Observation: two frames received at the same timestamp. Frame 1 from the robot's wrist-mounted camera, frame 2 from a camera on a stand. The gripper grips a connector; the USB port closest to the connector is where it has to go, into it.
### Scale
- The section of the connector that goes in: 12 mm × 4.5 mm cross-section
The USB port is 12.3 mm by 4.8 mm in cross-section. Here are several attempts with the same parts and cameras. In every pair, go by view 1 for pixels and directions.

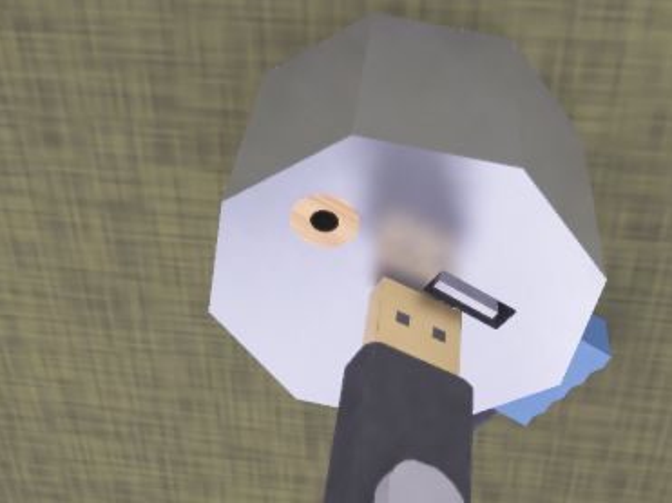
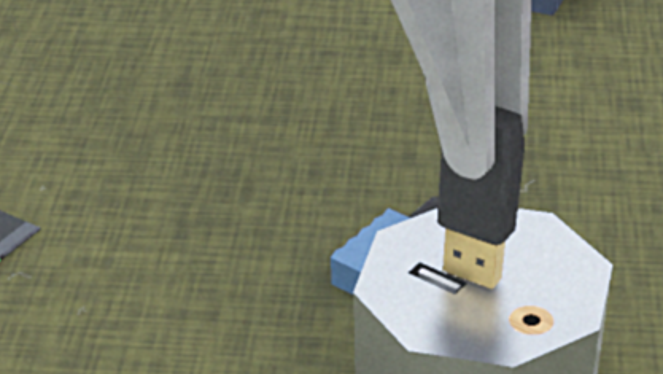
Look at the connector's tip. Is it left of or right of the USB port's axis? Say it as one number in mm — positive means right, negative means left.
-7.2

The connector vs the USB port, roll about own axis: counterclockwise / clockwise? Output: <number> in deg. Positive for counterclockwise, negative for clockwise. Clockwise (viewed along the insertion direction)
5

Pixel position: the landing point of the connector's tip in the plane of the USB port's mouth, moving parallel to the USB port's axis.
(416,296)

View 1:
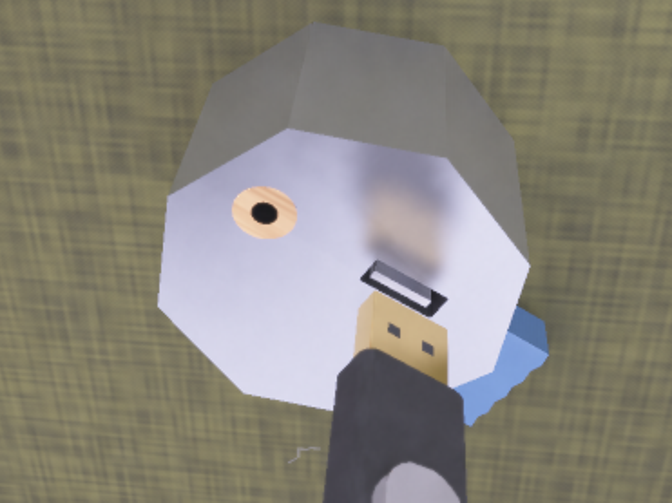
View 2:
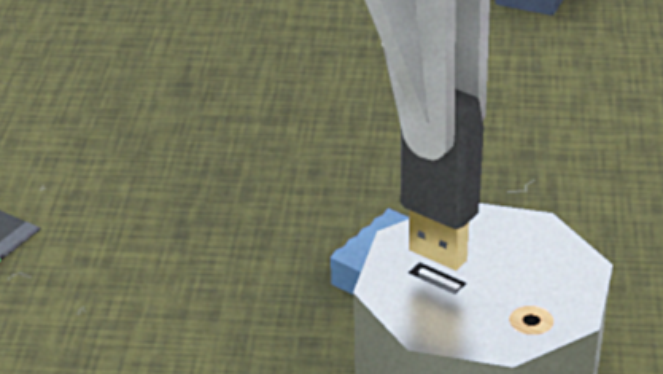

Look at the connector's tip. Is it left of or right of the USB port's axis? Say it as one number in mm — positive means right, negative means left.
0.0

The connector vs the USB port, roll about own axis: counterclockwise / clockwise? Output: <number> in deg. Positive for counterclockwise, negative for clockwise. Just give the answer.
0

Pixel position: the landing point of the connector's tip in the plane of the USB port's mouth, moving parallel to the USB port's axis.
(403,289)

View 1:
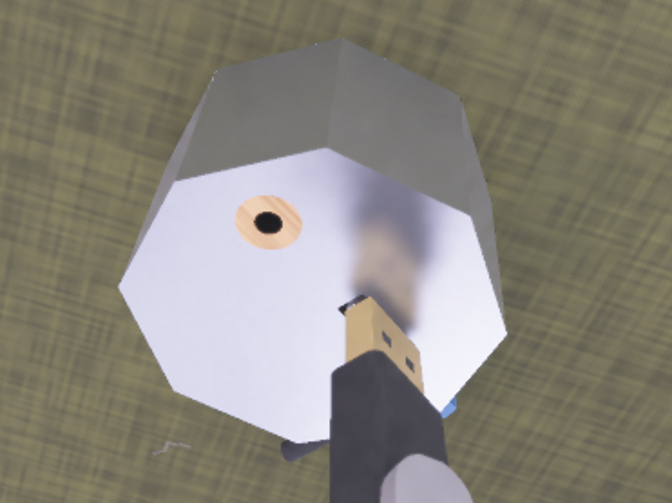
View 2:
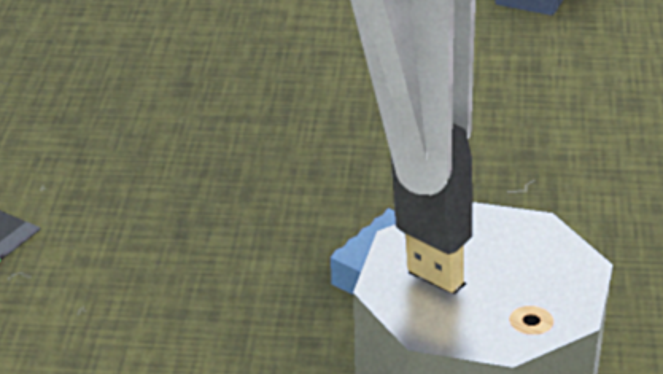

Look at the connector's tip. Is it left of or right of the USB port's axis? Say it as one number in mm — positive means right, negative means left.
0.8

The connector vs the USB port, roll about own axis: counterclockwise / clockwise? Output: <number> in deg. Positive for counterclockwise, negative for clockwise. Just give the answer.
-3

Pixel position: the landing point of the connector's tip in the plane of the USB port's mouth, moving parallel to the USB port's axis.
(383,321)
